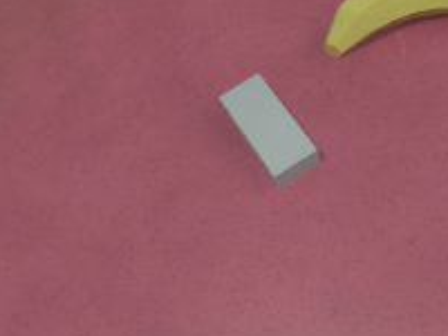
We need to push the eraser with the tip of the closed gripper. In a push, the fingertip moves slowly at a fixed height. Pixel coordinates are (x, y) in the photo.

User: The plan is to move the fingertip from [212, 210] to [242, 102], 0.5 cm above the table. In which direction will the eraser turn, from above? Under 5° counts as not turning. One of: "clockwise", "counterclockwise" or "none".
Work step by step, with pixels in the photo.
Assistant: In the photo, it goes mostly up.
The center of mass is at [268, 129].
The push's line passes left of the center of mass.
Pushing up, left of the center of mass, turns it clockwise.
Answer: clockwise
